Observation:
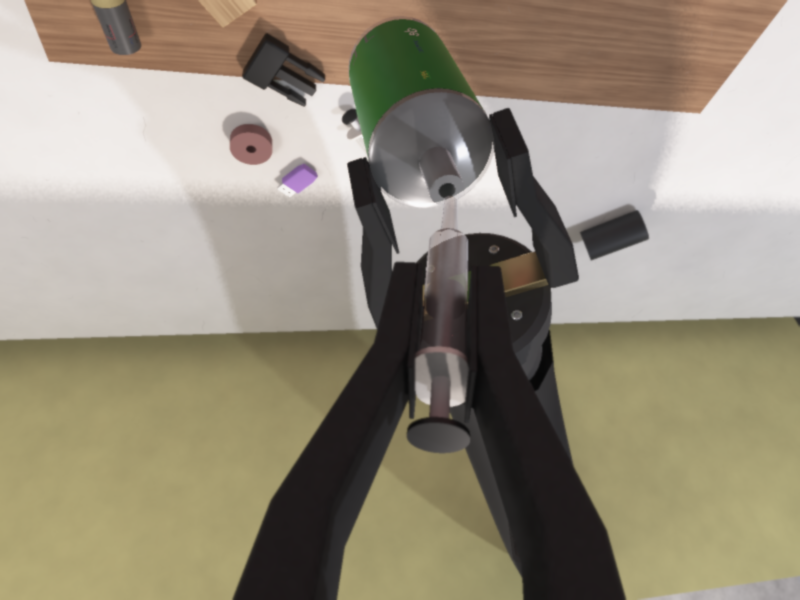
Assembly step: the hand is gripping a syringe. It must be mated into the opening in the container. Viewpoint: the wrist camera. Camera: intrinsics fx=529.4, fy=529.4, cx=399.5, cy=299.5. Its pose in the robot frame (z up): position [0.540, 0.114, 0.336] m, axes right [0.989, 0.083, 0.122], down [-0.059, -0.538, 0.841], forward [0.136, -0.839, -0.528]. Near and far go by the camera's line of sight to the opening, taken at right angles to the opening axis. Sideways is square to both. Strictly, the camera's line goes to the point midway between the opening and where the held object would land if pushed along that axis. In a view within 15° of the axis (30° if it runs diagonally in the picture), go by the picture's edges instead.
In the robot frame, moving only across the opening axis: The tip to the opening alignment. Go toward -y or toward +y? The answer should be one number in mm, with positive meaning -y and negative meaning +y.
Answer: 0

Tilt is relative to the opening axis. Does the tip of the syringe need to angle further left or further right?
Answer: Further left

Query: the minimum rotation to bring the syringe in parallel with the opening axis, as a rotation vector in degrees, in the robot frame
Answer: [-4, 14, -3]

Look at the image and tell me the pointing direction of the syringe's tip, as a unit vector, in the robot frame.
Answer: [0.23, -0.15, -0.96]

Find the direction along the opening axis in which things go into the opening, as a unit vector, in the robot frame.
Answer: [-0.03, -0.22, -0.98]

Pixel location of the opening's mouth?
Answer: (447, 190)

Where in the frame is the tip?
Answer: (450, 201)

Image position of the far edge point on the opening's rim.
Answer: (449, 197)

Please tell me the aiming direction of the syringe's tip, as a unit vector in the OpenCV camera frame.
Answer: [0.10, -0.74, 0.66]

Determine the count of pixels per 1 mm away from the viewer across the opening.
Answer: 2.4

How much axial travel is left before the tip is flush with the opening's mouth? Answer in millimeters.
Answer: 6 mm

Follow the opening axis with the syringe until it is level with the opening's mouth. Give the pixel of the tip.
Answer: (446, 191)

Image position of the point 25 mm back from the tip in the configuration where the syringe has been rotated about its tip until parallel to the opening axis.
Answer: (470, 250)
